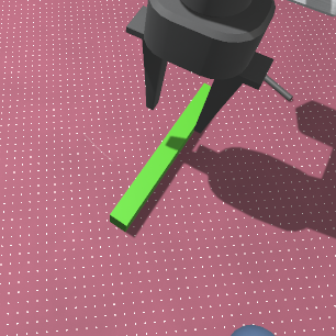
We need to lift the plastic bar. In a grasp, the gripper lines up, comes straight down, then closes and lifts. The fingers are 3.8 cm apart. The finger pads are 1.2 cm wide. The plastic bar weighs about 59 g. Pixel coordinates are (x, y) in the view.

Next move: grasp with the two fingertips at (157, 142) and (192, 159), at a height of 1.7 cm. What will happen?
It's held firmly, and lifts cleanly.
